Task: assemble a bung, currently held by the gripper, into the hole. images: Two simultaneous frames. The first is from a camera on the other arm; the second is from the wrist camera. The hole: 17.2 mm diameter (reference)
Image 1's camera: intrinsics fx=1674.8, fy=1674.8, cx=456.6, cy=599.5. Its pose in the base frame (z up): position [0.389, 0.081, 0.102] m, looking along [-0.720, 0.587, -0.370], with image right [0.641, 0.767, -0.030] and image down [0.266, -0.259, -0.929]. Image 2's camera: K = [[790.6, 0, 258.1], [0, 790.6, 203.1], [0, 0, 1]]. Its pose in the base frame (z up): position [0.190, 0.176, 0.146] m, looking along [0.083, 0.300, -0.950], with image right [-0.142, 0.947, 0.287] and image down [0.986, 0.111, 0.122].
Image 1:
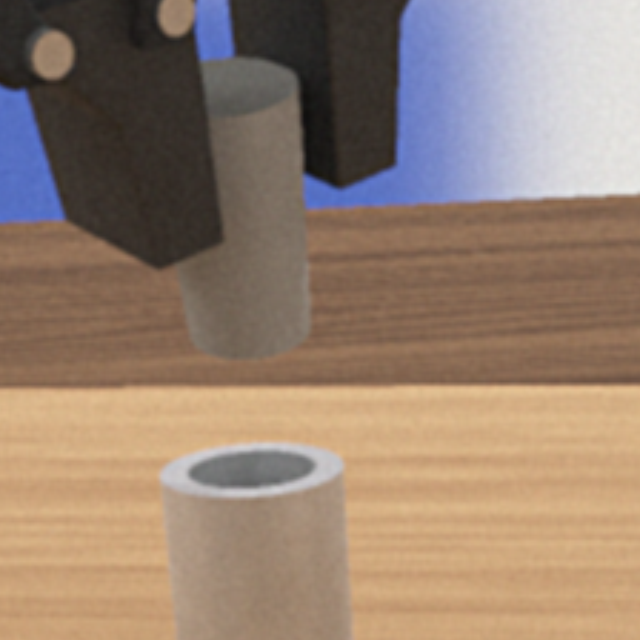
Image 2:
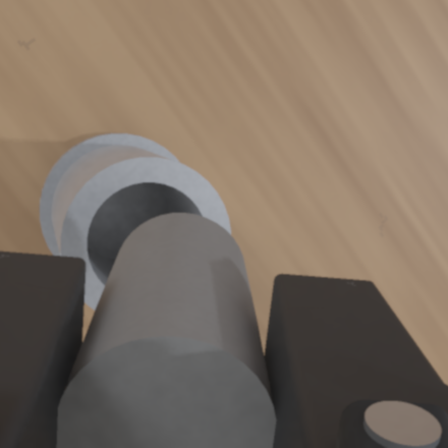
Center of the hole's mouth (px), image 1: (252, 468)
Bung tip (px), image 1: (250, 328)
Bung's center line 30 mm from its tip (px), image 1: (223, 104)
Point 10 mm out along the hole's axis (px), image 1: (246, 395)
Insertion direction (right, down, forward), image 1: [0.03, 0.93, 0.37]
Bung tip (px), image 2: (180, 273)
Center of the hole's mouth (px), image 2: (148, 242)
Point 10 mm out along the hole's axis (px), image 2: (160, 255)
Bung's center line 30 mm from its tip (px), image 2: (168, 419)
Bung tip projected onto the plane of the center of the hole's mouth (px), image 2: (155, 246)
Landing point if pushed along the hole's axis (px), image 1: (261, 467)
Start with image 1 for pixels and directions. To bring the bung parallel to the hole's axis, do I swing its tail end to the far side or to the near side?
Far side
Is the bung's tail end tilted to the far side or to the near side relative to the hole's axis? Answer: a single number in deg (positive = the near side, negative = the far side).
+17
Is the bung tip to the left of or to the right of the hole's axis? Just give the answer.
Right
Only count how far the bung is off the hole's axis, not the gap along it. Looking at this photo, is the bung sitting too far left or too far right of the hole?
It's sitting too far right.
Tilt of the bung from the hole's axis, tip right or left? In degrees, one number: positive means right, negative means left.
+2
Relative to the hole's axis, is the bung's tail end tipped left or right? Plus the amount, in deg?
Left, 2°
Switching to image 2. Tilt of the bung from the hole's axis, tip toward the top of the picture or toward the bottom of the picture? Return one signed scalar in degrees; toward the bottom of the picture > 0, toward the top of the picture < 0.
-12
